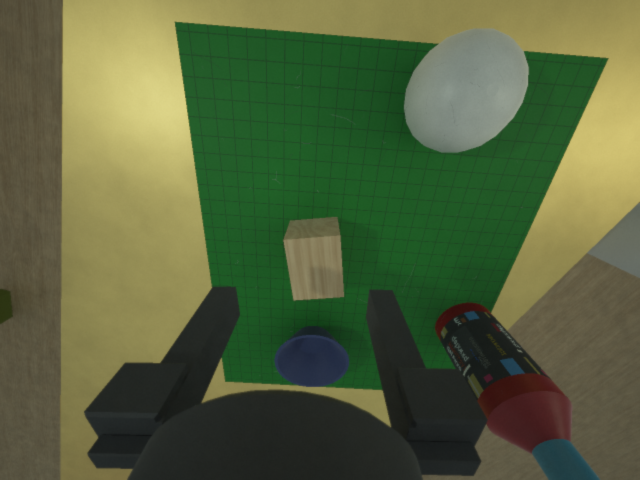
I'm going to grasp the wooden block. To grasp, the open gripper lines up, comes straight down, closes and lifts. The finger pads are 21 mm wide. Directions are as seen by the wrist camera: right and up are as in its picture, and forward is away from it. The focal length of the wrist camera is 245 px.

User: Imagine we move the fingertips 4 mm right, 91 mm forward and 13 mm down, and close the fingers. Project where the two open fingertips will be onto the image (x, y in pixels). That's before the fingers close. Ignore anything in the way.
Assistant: (272, 291) and (353, 292)

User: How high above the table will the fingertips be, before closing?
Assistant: 33 mm

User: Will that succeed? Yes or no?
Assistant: Yes
